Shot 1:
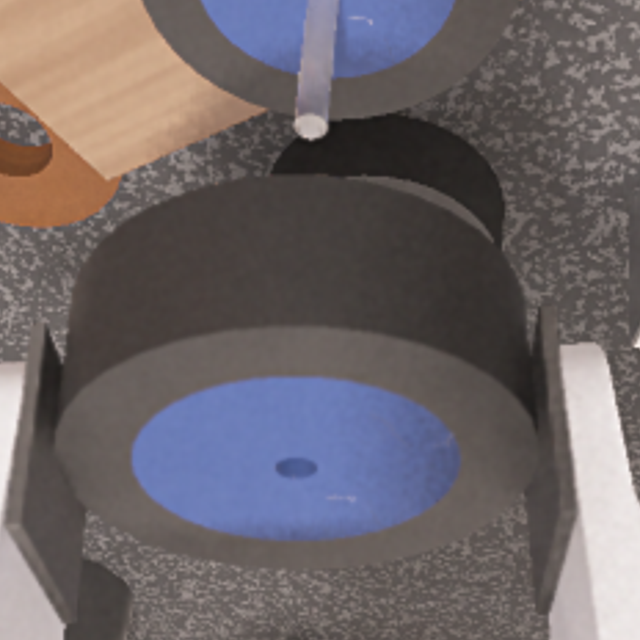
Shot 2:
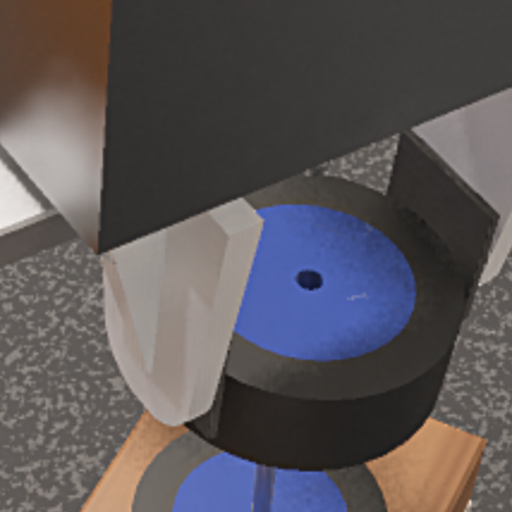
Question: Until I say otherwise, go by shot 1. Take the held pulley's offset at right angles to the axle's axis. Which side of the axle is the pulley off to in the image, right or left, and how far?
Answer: Right, 0.7 mm
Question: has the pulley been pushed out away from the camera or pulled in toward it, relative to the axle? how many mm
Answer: pushed out away from the camera, 3.4 mm
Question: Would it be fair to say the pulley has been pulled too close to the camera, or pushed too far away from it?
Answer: pushed
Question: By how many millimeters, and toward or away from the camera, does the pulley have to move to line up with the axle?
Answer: 3.4 mm toward the camera.
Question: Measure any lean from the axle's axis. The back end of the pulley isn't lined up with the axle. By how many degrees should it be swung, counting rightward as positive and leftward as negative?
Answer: -4.1°
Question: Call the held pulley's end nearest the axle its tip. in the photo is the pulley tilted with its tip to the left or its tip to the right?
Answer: left
